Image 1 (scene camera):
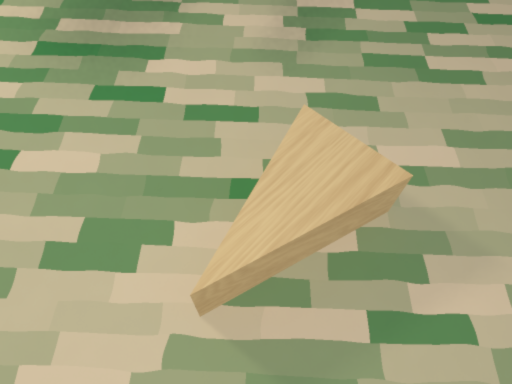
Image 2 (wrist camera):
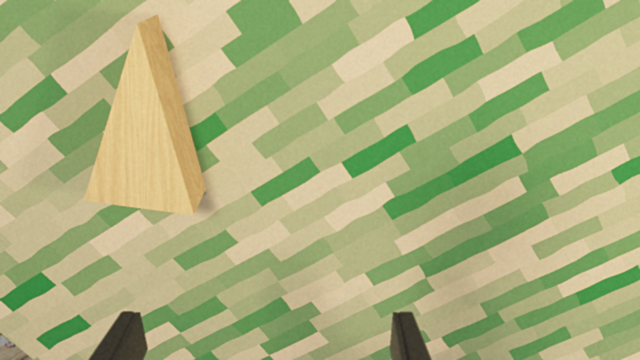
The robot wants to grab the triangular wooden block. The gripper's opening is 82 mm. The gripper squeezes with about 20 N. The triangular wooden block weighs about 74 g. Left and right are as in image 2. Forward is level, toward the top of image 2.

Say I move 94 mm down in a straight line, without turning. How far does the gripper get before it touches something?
All the way
